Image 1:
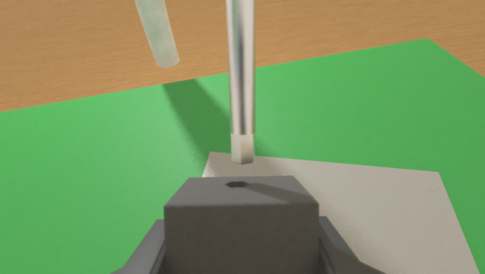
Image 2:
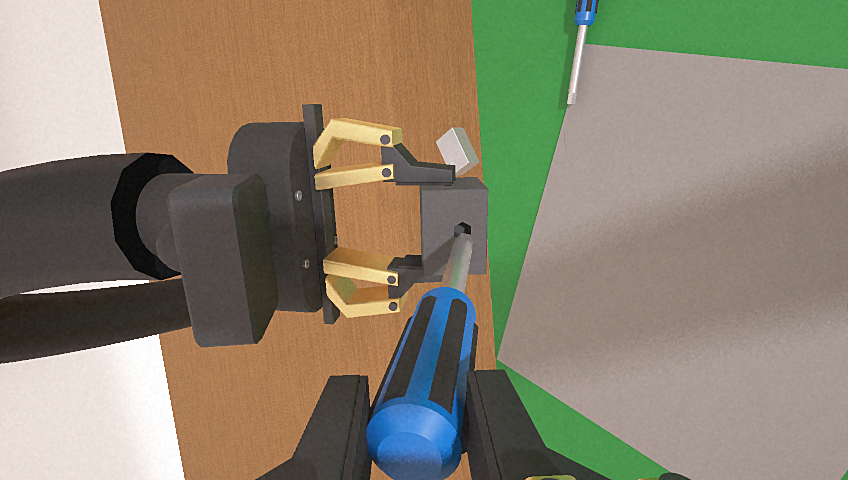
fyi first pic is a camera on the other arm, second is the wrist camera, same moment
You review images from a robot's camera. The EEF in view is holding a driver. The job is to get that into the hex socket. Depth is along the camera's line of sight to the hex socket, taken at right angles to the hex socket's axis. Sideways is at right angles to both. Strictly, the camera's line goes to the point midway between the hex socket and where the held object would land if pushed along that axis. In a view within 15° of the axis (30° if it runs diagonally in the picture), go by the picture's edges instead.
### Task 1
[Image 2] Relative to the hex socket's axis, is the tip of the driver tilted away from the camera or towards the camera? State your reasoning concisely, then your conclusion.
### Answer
Tip at (464, 240)
50 mm back along its center line: (453, 285)
If it were straight, that would be at (483, 286)
The difference has a component of 11.0 px towards the camera
At about 2.81 px/mm, that's 11.0 / 2.81 = 3.9 mm
Its tail end leans asin(3.9 / 50) = 4° that way, so its tip points away from the camera
Final answer: away

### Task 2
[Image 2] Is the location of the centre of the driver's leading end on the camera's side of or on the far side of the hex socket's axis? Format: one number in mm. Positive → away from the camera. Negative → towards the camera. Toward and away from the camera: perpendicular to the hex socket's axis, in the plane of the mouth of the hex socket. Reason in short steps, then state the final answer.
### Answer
Image 2: tip at (464, 240), hex socket at (462, 231)
Image 1: tip at (243, 160), hex socket at (237, 184)
Let g be the gap along the axis, d the offset away from image 2's camera, and s the offset to the right in image 2
s ≈ -0.9 mm
In image 2 it looks 4.3 mm out along the axis: 0.3 g + 0.95 d + 0.01 s = 4.3
In image 1 it looks 7.7 mm out along the axis: 0.96 g + 0.1 d + 0.25 s = 7.7
Solving: g = 8.0 mm, d = 2.0 mm
Final answer: 2.0

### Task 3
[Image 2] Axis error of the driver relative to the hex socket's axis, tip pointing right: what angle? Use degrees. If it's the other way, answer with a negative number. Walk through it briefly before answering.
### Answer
Tip at (464, 240)
50 mm back along its center line: (453, 285)
If it were straight, that would be at (483, 286)
The difference has a component of 27.3 px left
At about 3.06 px/mm, that's 27.3 / 3.06 = 8.9 mm
Its tail end leans asin(8.9 / 50) = 10° that way, so its tip points right
Final answer: 10

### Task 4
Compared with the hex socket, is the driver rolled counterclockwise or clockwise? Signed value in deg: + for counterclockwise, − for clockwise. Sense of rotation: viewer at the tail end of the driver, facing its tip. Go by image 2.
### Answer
19

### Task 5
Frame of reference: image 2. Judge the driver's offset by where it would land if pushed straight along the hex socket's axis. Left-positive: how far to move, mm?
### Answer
-0.9 mm

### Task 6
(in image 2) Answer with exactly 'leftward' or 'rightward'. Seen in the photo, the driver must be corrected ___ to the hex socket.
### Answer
rightward
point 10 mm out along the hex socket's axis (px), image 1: (236, 154)
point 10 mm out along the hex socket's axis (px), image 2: (465, 237)
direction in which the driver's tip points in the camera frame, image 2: [0.16, -0.29, 0.94]
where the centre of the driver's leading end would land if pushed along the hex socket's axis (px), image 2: (462, 235)
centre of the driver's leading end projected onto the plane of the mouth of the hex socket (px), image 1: (243, 184)
